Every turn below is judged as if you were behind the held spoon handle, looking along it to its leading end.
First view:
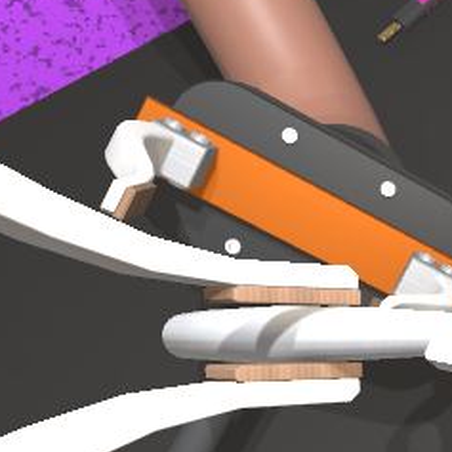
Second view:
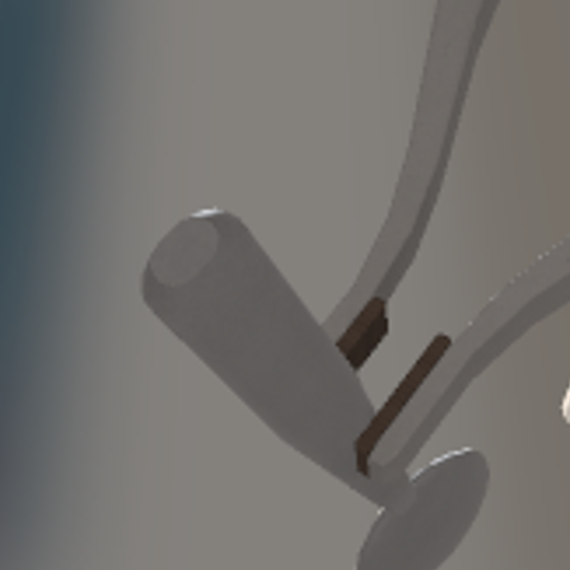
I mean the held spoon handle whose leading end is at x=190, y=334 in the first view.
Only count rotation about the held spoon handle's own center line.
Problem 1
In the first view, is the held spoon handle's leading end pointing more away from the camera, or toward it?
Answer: away
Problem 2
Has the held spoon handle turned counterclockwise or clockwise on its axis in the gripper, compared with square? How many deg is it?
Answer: counterclockwise, 9.8°
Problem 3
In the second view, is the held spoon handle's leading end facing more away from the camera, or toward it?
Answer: toward
